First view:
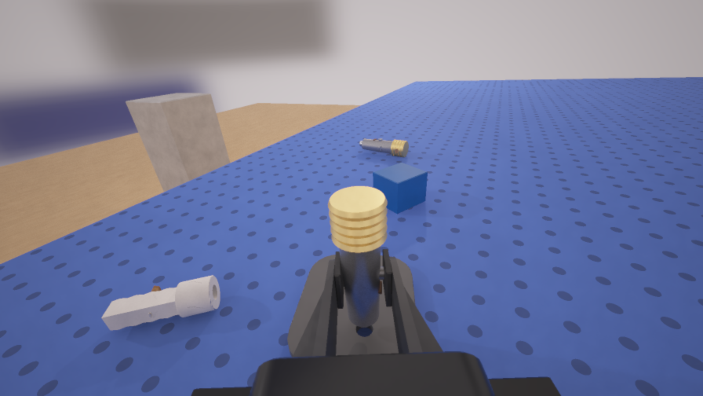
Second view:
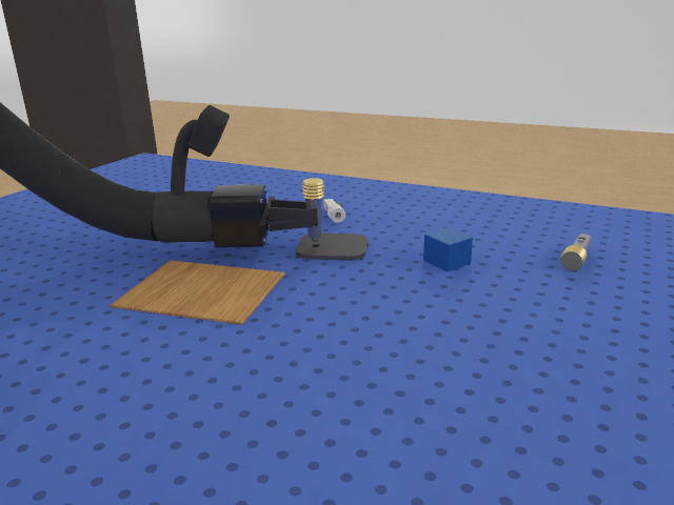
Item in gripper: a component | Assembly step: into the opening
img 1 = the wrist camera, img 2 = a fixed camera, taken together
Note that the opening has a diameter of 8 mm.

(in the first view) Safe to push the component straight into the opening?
Yes. It's lined up and straight, so guide it straight in.
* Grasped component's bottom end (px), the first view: x=364, y=321
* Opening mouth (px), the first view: x=364, y=328
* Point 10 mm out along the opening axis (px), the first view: x=363, y=314
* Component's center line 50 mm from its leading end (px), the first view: x=359, y=232
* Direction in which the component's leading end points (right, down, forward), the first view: [0.06, 0.88, 0.47]
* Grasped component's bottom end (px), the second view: x=315, y=241
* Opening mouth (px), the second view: x=315, y=245
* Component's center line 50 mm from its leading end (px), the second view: x=313, y=195
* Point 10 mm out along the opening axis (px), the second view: x=315, y=236
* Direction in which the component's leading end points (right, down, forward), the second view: [0.02, 0.92, 0.40]
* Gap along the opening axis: 5.0 mm
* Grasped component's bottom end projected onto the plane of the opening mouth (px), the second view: x=315, y=245
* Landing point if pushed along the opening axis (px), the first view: x=364, y=328
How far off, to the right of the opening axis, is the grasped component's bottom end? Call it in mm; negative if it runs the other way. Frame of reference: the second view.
0.0
